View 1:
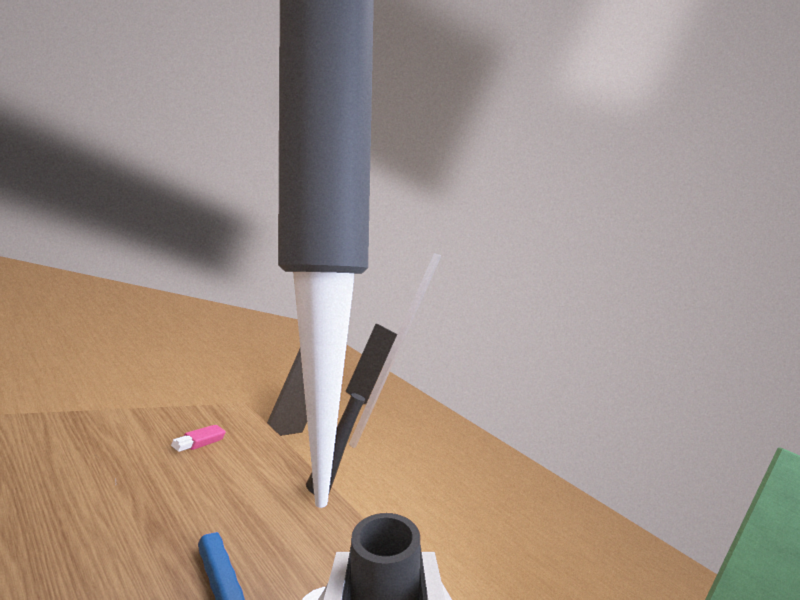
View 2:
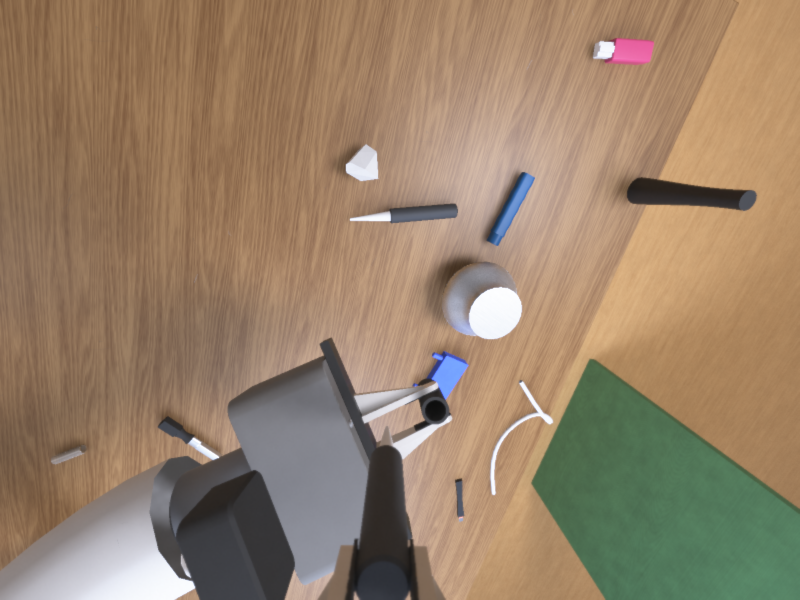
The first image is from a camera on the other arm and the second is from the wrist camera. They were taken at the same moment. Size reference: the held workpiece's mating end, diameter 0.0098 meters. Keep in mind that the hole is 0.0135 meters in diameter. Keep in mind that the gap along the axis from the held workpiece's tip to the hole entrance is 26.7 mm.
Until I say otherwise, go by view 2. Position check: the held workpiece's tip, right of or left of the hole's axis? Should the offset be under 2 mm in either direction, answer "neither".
Left
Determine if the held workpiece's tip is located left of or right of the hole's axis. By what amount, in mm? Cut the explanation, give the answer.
Left, 29.6 mm
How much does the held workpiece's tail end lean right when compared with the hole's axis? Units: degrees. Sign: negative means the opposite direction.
1
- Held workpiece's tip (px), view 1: [321, 503]
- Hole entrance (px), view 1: [386, 535]
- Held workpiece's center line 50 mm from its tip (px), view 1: [325, 205]
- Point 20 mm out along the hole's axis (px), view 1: [387, 459]
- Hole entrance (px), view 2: [435, 410]
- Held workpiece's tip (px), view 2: [387, 427]
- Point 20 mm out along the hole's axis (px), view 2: [439, 421]
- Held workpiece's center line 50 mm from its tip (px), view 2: [385, 472]
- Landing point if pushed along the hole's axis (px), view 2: [387, 412]
